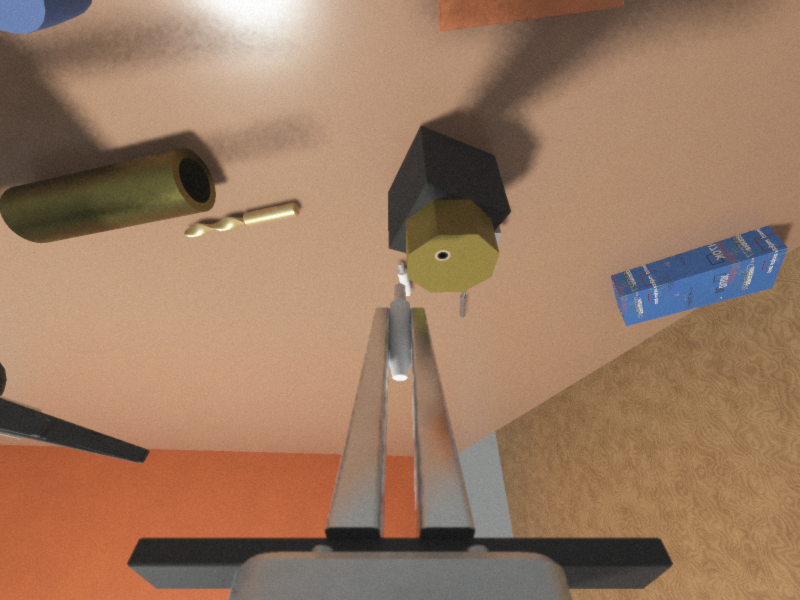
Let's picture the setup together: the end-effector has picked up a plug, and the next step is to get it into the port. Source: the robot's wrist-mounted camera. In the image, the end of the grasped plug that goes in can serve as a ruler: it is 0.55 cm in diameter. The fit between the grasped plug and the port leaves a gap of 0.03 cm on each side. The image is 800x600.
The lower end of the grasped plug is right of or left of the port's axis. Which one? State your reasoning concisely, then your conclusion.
Leading end at (400, 285), port at (442, 255)
Gap along the axis ≈ 28.4 mm
Pushed straight in, it lands at (398, 242)
Its miss has a component of 43.0 px left
Scale that way ≈ 1.86 px/mm
Offset = 43.0 / 1.86 = 23.1 mm
So: Left
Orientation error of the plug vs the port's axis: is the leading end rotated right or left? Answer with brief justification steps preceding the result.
Leading end at (400, 285)
30 mm back along its center line: (400, 341)
If it were straight, that would be at (401, 340)
The difference has a component of 2.1 px left
At about 2.28 px/mm, that's 2.1 / 2.28 = 0.9 mm
Its tail end leans asin(0.9 / 30) = 2° that way, so its leading end points right
So: Right
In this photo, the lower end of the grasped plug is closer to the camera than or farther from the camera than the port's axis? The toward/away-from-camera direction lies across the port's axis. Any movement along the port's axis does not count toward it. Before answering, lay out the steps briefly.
Leading end at (400, 285), port at (442, 255)
Gap along the axis ≈ 28.4 mm
Pushed straight in, it lands at (398, 242)
Its miss has a component of 17.0 px closer to the camera
Scale that way ≈ 1.26 px/mm
Offset = 17.0 / 1.26 = 13.5 mm
So: Closer
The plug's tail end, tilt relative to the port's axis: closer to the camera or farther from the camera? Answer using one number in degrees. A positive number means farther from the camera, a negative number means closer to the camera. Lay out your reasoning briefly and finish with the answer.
Leading end at (400, 285)
30 mm back along its center line: (400, 341)
If it were straight, that would be at (401, 340)
The difference has a component of 0.8 px farther from the camera
At about 1.11 px/mm, that's 0.8 / 1.11 = 0.7 mm
Its tail end leans asin(0.7 / 30) = 1° that way, so its leading end points closer to the camera
So: 1
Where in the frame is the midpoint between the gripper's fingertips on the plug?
(399, 313)
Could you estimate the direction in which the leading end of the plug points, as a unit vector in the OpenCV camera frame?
[0.00, -0.84, 0.55]
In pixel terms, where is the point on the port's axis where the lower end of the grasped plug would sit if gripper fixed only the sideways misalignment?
(447, 297)
